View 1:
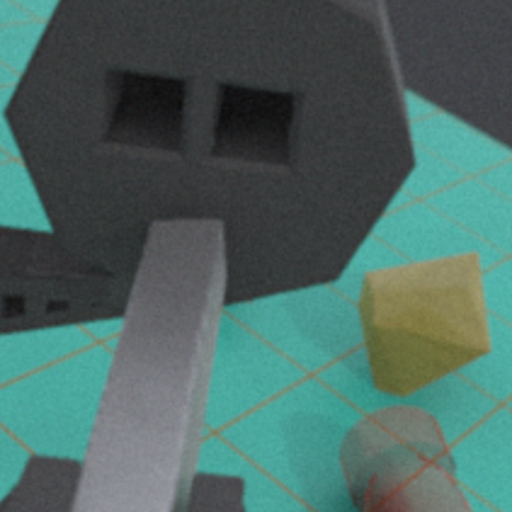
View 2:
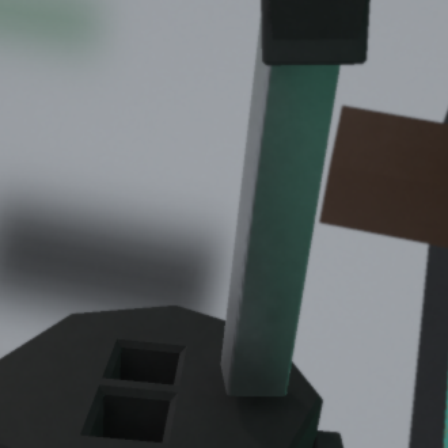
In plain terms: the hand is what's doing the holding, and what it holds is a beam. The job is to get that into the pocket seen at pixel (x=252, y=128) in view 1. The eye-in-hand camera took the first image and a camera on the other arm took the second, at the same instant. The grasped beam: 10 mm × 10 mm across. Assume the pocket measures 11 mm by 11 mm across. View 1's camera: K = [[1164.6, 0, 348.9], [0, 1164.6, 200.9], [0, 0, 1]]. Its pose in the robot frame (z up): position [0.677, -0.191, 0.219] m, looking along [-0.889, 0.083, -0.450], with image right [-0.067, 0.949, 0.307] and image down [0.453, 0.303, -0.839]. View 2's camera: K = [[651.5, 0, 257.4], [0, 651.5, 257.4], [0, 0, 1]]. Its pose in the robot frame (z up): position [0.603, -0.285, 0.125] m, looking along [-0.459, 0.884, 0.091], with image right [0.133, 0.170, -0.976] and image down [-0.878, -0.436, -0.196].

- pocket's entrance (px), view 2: [146, 361]
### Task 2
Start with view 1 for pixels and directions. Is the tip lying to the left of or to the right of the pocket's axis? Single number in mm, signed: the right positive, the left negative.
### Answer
-5.5
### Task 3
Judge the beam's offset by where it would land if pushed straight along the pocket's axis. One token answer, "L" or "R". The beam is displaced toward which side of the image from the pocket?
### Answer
L
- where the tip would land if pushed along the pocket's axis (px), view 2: [250, 393]
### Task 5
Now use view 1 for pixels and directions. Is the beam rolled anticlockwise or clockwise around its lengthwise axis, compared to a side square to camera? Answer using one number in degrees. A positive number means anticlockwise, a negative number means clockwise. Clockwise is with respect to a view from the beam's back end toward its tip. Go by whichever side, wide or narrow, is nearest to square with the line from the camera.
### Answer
15
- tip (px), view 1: [189, 251]
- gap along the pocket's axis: 3.0 mm
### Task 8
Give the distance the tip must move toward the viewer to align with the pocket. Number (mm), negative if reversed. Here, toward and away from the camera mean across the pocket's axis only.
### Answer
19.2
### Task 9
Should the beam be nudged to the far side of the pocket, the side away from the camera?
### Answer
No
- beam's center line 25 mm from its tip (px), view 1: [167, 350]
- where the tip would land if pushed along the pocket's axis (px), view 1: [191, 240]
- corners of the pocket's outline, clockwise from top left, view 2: [121, 342], [180, 348], [173, 381], [109, 375]
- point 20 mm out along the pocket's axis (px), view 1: [242, 193]
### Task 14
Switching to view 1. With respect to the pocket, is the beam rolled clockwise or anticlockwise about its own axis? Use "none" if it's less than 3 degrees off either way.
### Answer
anticlockwise
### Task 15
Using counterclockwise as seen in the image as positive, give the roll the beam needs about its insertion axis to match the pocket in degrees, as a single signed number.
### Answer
-9
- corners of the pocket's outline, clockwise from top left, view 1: [216, 86], [296, 96], [287, 169], [208, 159]
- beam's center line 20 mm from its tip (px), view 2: [267, 271]
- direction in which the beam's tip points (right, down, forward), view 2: [-0.12, 0.91, 0.39]
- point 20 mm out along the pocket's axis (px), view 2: [153, 258]
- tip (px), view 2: [252, 378]
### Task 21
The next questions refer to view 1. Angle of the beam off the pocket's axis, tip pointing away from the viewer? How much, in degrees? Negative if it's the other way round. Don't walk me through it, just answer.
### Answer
0
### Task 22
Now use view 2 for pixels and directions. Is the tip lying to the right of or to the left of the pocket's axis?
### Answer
right
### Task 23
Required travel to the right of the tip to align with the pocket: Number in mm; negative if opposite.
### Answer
-18.6
